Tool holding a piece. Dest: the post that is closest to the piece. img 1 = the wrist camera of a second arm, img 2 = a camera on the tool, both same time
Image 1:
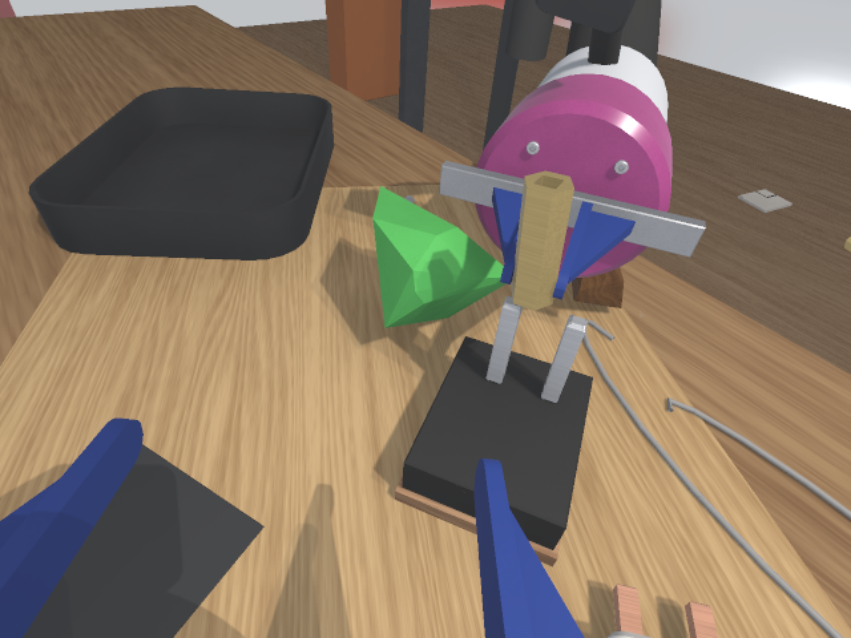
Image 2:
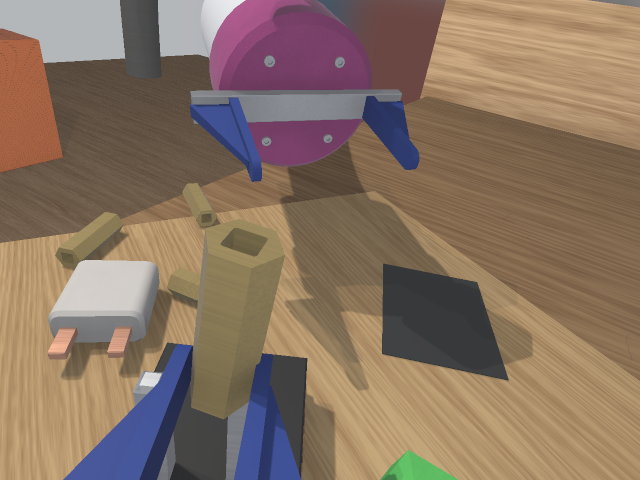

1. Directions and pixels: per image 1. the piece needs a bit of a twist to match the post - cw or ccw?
ccw

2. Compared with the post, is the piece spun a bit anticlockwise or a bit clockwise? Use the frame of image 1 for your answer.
clockwise

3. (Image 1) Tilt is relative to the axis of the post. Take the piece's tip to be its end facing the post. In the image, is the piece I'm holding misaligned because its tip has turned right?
Yes

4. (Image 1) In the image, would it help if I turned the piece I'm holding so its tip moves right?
No

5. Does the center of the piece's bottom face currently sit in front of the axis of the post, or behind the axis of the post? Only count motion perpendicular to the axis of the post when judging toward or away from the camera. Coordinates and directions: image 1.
behind

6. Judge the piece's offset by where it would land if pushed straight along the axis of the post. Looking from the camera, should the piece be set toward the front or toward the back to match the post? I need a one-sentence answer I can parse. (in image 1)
It should be set toward the front.

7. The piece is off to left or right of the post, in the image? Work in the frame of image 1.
Right

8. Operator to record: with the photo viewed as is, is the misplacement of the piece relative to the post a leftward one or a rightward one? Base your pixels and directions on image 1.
Rightward

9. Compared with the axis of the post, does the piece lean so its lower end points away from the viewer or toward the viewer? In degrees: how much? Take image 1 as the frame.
1 degree toward

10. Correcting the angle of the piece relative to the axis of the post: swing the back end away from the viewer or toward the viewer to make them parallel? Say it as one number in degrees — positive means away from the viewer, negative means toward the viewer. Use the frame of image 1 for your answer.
-1

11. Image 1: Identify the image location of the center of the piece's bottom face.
x=531, y=297

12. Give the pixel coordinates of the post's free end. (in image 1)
x=513, y=301

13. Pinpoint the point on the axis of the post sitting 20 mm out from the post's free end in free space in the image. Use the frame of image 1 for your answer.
x=525, y=254

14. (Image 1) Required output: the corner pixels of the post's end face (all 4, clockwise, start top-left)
x=508, y=294, x=523, y=299, x=519, y=308, x=504, y=303

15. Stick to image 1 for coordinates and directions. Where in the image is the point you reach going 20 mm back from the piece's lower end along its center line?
x=538, y=247

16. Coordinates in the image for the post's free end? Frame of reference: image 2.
x=244, y=389

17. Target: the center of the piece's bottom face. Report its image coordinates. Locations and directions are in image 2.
x=220, y=390

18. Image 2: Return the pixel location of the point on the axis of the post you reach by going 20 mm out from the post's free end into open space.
x=248, y=329

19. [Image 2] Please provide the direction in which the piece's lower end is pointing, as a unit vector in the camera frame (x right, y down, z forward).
[-0.23, 0.82, 0.52]

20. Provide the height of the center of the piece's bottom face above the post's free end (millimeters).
1.9

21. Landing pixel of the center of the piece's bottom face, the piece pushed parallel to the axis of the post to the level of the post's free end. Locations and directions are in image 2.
x=220, y=395

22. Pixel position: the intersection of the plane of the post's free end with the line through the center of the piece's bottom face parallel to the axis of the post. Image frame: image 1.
x=530, y=301
